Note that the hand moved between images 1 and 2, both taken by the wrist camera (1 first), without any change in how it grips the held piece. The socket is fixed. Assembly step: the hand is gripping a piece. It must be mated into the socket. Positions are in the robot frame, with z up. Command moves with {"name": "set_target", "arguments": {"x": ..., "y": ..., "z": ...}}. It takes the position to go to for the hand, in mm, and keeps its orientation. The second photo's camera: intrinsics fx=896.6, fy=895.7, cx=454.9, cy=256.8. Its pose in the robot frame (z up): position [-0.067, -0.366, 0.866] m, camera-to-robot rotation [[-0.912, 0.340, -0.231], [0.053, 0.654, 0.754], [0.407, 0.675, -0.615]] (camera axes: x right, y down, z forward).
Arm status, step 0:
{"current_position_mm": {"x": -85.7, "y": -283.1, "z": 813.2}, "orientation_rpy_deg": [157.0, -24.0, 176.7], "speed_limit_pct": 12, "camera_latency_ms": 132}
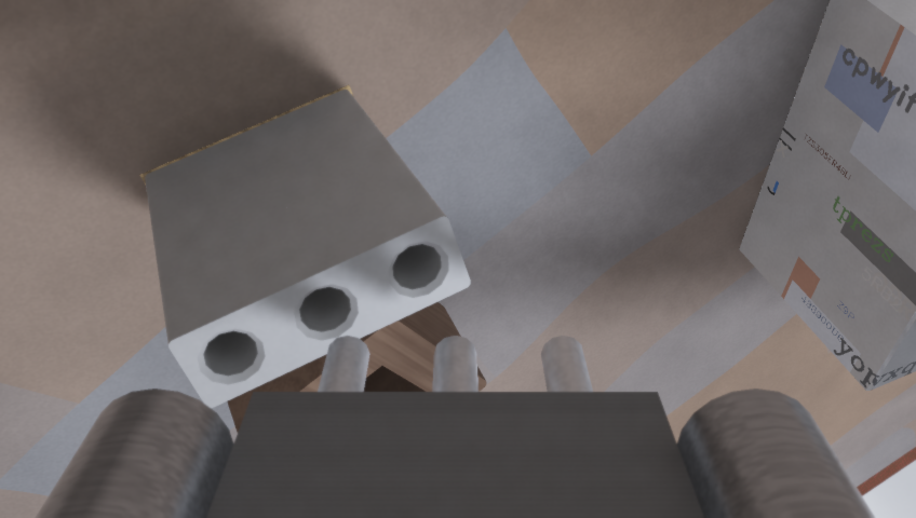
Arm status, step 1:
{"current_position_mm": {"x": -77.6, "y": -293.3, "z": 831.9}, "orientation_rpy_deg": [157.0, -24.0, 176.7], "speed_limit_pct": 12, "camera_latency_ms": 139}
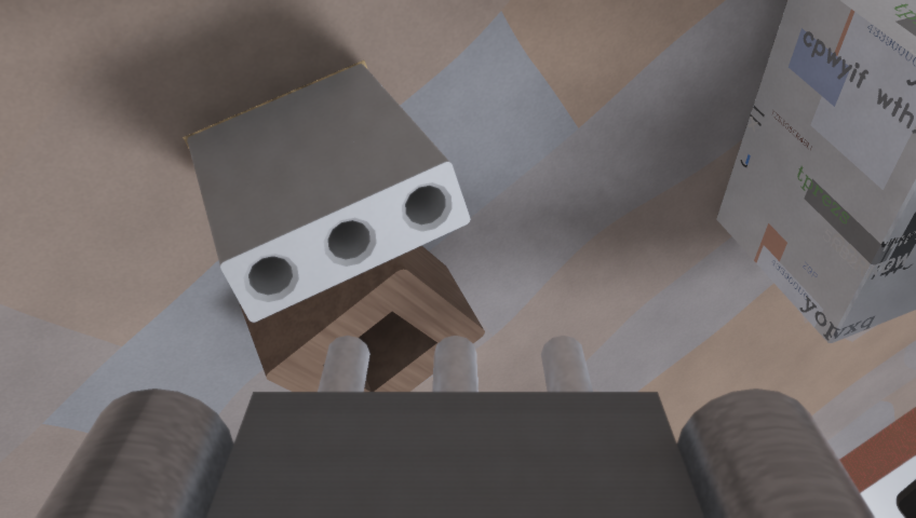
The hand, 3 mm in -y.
{"name": "set_target", "arguments": {"x": -77.6, "y": -296.3, "z": 831.9}}

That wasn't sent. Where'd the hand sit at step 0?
{"x": -85.7, "y": -283.1, "z": 813.2}

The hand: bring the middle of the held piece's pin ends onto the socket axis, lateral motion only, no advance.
{"name": "set_target", "arguments": {"x": -73.2, "y": -292.7, "z": 831.9}}
